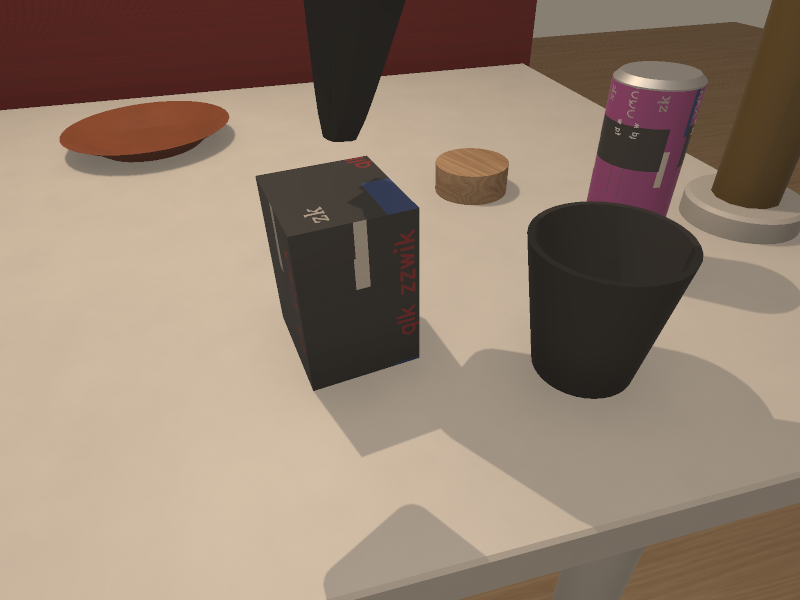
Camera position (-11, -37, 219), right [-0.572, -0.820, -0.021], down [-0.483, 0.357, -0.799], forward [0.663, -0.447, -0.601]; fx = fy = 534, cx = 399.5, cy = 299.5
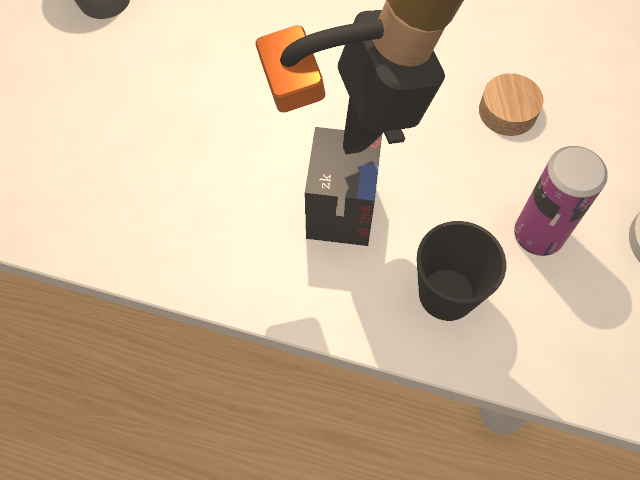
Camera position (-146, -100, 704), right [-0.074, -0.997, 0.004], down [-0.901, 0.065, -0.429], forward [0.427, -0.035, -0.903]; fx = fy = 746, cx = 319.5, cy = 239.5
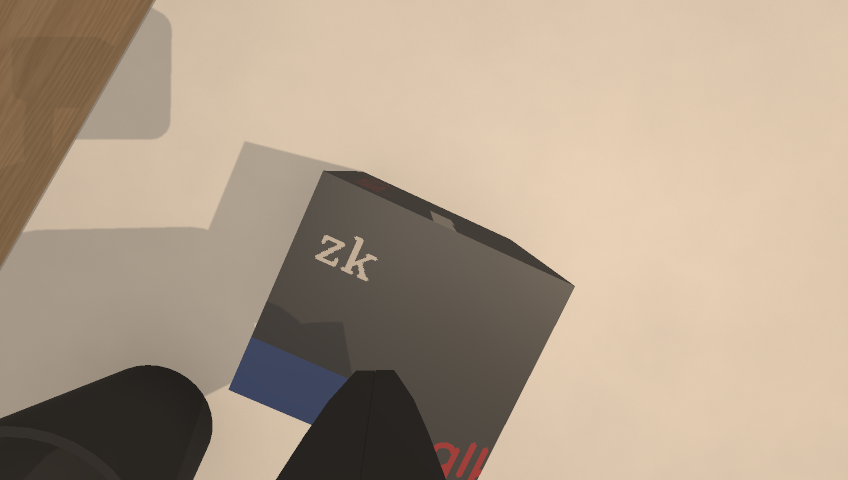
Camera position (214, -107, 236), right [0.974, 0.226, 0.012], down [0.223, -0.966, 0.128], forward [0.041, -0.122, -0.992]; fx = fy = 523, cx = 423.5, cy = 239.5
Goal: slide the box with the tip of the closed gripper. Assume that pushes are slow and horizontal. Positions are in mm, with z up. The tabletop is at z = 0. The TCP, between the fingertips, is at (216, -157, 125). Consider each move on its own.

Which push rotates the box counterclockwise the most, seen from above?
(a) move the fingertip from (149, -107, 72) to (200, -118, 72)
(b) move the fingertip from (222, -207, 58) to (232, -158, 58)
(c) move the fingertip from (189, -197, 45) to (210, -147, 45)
(b)
